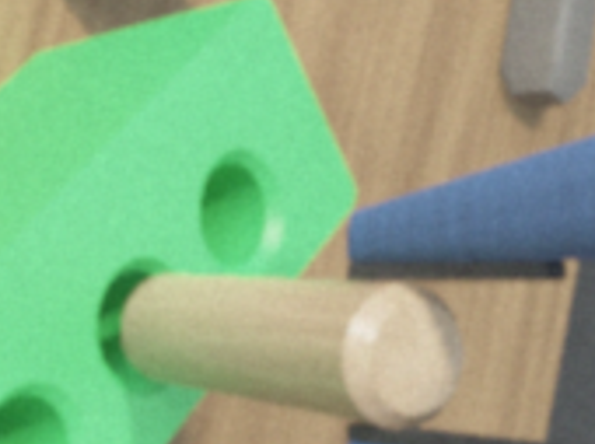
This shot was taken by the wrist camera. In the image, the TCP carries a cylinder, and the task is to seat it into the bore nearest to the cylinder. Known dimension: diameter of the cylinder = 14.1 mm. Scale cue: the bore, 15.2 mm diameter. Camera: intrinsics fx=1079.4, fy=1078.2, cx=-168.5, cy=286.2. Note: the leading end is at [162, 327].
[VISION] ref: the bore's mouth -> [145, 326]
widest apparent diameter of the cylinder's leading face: 81 px
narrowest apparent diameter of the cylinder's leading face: 71 px
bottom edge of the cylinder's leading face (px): [160, 368]
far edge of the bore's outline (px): [184, 328]
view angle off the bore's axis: 48°
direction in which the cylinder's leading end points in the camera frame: [-0.28, -0.03, 0.96]
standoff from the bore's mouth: 1.6 mm
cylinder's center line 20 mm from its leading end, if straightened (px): [297, 333]
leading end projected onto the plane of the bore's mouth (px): [152, 327]
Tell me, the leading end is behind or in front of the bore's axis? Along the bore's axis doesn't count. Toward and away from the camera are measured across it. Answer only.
behind
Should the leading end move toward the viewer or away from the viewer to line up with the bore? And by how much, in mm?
1.3 mm toward
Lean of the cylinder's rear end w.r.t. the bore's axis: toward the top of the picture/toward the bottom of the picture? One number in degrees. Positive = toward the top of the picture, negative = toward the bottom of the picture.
-3
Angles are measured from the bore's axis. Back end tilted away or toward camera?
toward
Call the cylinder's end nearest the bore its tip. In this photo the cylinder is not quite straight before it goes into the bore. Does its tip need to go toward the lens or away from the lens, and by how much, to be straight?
Toward the lens, 16°
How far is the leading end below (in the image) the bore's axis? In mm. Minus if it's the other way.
0.1
